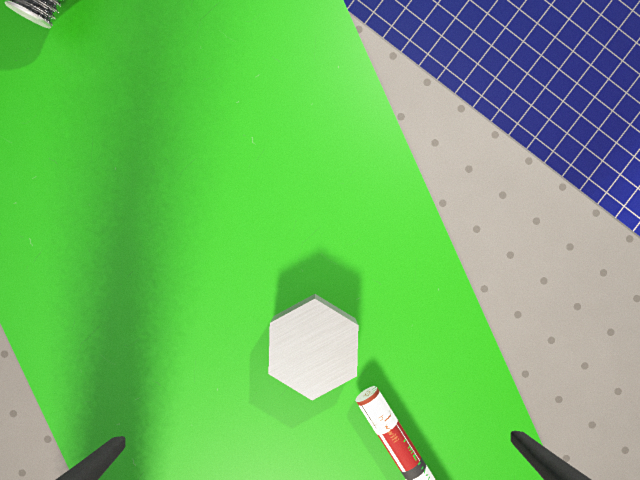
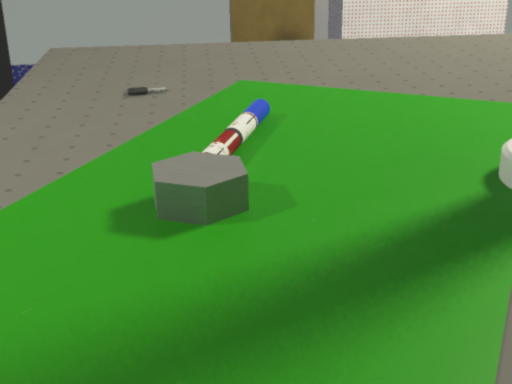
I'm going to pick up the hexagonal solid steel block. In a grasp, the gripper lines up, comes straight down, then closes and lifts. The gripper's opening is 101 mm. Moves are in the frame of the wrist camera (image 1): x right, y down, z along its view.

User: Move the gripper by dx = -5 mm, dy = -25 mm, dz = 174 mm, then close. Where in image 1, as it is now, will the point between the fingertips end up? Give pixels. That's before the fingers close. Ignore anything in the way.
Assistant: (311, 283)

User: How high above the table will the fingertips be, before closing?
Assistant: 13 mm

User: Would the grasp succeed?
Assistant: No.
